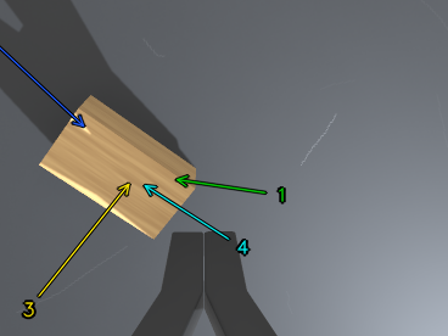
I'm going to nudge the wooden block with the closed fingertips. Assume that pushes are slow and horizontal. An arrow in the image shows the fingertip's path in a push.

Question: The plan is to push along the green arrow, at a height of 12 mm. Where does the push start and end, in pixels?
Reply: From [265, 192] to [177, 179]

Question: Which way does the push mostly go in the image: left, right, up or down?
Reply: left

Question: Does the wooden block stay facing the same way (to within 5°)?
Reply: Yes.
